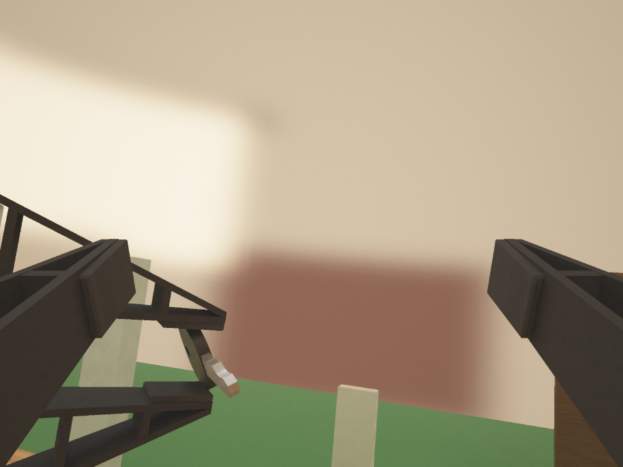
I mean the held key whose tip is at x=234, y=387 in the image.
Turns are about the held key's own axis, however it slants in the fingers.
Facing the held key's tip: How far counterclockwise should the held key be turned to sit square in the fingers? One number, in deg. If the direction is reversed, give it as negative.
-28
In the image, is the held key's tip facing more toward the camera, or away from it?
Toward
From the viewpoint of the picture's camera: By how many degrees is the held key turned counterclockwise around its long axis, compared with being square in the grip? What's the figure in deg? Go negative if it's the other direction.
28
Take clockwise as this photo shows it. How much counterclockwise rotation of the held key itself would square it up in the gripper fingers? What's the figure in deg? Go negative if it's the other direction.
-28
